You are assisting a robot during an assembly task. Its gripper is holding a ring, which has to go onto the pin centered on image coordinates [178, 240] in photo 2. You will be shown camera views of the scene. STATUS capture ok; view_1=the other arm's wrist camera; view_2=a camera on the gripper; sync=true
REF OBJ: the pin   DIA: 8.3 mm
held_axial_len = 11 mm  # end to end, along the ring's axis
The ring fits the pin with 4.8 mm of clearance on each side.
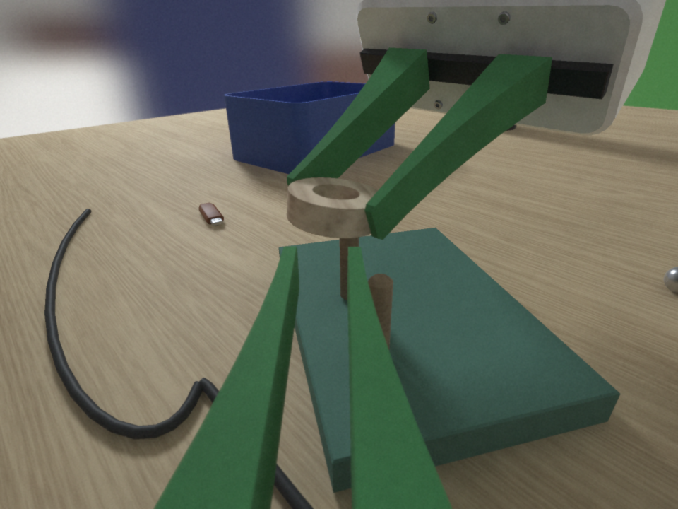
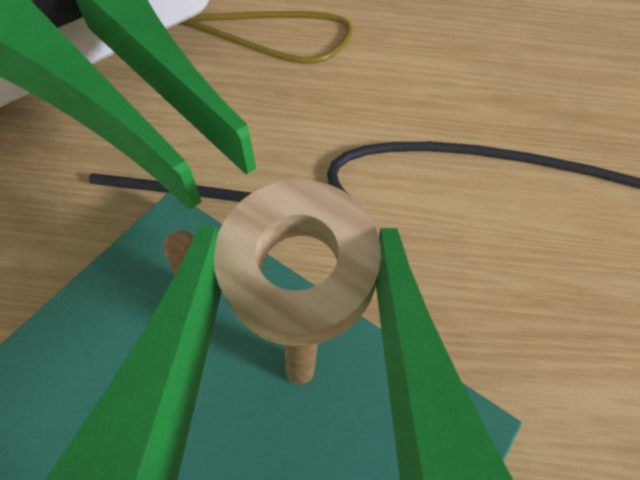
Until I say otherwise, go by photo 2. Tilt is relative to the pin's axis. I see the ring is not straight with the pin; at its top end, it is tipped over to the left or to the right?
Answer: It is tipped to the left.
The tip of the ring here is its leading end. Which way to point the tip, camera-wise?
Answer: Toward the camera.
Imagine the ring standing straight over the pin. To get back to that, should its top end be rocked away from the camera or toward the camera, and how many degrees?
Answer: Away from the camera, 5 degrees.
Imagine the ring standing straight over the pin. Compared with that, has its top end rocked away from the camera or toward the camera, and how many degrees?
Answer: Toward the camera, 5 degrees.
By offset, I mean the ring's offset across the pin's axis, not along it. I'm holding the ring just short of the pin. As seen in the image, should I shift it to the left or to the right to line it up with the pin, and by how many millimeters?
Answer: To the left, 27.6 mm
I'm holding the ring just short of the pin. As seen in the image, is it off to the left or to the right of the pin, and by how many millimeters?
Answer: To the right, 27.6 mm
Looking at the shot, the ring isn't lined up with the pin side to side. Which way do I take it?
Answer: Left
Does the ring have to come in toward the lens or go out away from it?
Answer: out
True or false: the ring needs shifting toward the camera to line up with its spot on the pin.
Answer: False
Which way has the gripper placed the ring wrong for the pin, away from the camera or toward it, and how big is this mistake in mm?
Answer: Toward the camera, 19.0 mm.
